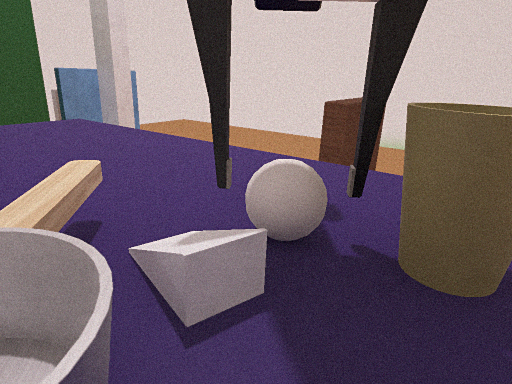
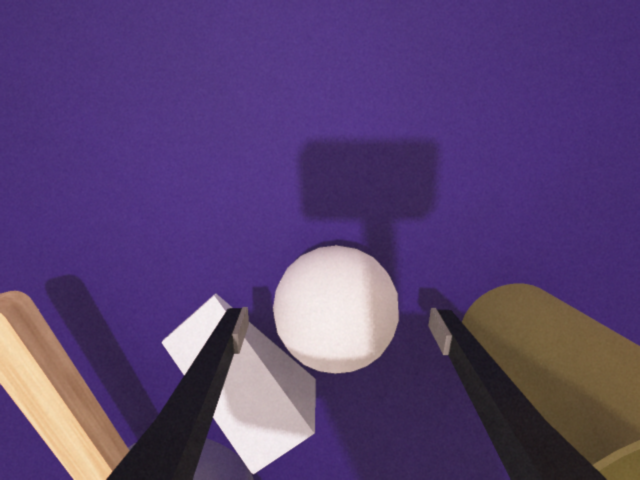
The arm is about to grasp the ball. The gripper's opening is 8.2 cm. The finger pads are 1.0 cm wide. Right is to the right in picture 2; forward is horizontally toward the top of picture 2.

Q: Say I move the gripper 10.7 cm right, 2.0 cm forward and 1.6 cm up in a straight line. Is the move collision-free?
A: No
